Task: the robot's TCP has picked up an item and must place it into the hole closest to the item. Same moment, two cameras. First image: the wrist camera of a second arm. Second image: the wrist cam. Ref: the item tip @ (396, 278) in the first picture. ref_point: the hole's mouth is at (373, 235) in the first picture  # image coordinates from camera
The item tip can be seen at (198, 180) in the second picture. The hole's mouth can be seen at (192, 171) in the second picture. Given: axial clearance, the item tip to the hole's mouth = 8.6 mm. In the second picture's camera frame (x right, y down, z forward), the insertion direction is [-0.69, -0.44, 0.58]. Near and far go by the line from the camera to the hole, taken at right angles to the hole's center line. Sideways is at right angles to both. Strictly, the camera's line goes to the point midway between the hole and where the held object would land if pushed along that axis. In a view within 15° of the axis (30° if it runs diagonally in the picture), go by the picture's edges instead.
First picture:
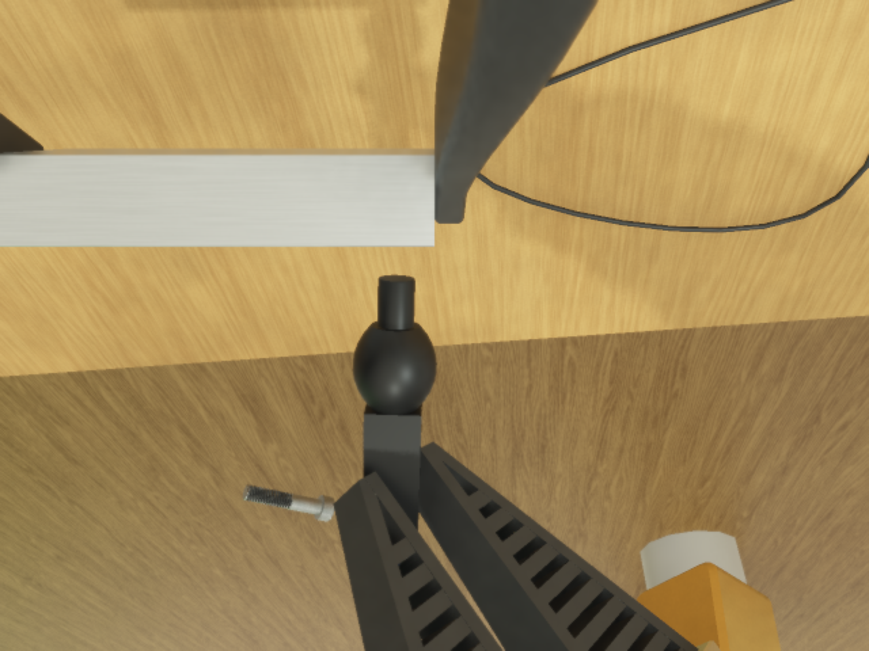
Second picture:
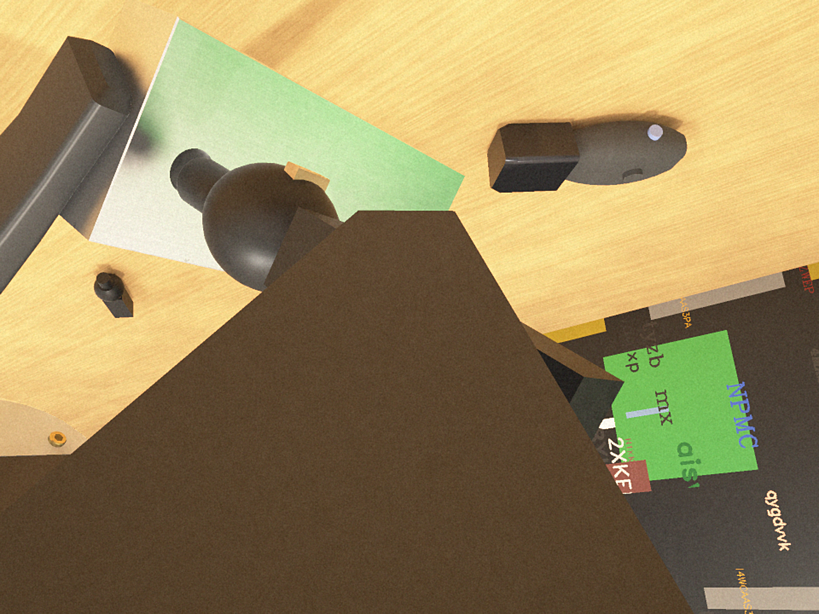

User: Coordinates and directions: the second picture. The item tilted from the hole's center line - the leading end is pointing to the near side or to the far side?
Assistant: near side

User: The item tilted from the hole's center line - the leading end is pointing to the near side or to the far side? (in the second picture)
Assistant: near side

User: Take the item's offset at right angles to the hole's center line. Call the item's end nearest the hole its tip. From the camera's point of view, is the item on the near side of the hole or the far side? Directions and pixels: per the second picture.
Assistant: The near side.
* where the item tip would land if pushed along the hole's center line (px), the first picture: (396, 235)
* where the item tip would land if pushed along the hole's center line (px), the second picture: (169, 162)
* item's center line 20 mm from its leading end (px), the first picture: (394, 373)
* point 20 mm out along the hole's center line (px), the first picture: (375, 333)
